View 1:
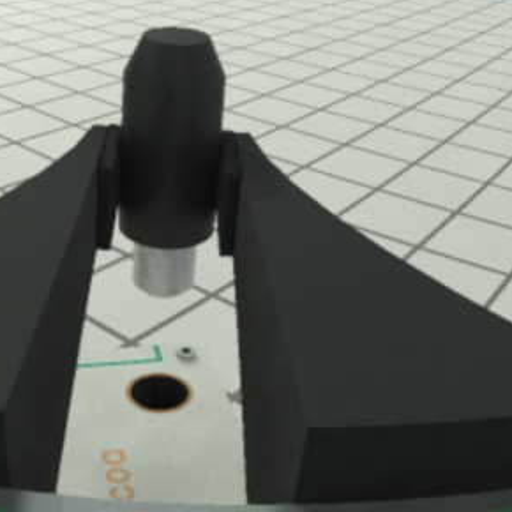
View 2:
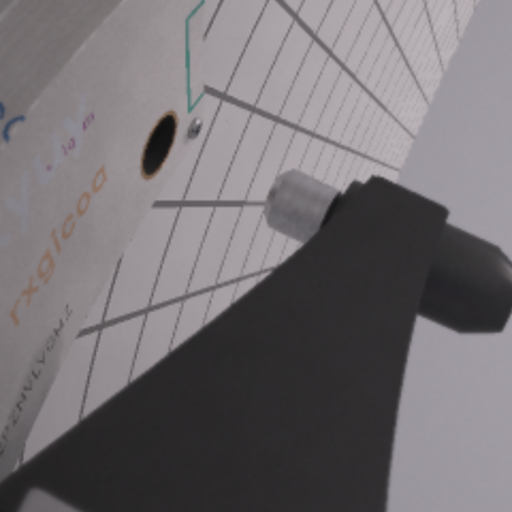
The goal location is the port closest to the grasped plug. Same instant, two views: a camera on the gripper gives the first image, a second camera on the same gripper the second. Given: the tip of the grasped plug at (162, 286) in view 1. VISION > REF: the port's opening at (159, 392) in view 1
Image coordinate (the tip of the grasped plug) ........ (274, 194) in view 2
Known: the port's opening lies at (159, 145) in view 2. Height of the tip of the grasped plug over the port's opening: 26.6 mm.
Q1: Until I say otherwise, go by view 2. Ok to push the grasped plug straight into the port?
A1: Not yet. Move the grasped plug 0.1 cm toward the bottom of the picture and 0.1 cm nearer to the camera. Then guide it straight in.
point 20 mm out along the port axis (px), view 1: (161, 316)
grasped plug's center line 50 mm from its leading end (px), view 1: (176, 43)
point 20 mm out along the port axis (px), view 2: (242, 183)
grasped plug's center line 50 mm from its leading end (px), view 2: (505, 301)
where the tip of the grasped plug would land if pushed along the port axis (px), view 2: (161, 142)
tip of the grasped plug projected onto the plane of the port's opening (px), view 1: (159, 389)
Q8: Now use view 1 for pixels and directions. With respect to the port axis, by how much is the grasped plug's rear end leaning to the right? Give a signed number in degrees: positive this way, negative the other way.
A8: 1
